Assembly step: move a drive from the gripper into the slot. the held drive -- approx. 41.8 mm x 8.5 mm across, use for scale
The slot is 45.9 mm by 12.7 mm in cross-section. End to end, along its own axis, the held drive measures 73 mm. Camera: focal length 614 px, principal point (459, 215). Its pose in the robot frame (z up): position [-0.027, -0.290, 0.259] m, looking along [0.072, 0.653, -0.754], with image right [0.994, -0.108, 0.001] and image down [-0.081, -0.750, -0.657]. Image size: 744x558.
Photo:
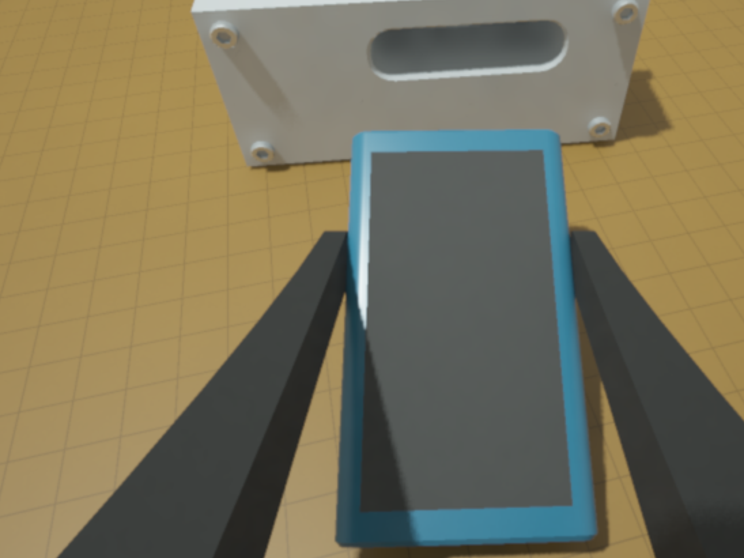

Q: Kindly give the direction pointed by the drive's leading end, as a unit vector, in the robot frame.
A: [0.08, 0.94, 0.34]

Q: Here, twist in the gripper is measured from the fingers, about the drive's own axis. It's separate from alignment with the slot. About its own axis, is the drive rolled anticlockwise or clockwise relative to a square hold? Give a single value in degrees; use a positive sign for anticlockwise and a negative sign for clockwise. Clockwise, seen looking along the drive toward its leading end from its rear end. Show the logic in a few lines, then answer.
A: Across its leading end, its midline runs from (357, 139) to (554, 137)
Square in the fingers, that would run from (357, 140) to (555, 136)
So it's rolled about 1° clockwise
So: -1

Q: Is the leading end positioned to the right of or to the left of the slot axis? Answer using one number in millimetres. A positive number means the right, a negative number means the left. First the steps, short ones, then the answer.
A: Leading end at (456, 138), slot at (468, 50)
Gap along the axis ≈ 30.3 mm
Pushed straight in, it lands at (443, 52)
Its miss has a component of 25.6 px to the left
Scale that way ≈ 4.26 px/mm
Offset = 25.6 / 4.26 = 6.0 mm
So: -6.0

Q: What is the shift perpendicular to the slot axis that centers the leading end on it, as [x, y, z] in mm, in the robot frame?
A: [6.1, 0.0, -0.1]

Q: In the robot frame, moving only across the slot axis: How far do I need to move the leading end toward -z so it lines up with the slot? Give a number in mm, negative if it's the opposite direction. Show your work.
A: Move to the right ≈ 6.0 mm, along [0.99, 0.00, 0.15]
Move further from the camera ≈ 1.0 mm, along [0.15, 0.00, -0.99]
z: 6.0 × 0.15 + 1.0 × -0.99 = -0.1 mm
So: 0.1

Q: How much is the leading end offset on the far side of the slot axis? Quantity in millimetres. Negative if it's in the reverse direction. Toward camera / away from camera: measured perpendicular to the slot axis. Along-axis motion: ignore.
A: -1.0

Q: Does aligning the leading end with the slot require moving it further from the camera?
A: Yes

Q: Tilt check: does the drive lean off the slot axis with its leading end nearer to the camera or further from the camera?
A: Nearer

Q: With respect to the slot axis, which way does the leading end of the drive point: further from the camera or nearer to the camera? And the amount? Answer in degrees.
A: 19 degrees nearer

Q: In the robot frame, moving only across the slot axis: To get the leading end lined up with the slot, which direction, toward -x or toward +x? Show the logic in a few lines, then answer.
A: Move to the right ≈ 6.0 mm, along [0.99, 0.00, 0.15]
Move further from the camera ≈ 1.0 mm, along [0.15, 0.00, -0.99]
x: 6.0 × 0.99 + 1.0 × 0.15 = 6.1 mm
So: +x

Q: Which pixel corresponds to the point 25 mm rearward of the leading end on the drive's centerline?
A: (459, 256)

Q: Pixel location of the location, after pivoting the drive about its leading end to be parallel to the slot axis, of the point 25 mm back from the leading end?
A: (471, 233)

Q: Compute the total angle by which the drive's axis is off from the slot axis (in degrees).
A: 20
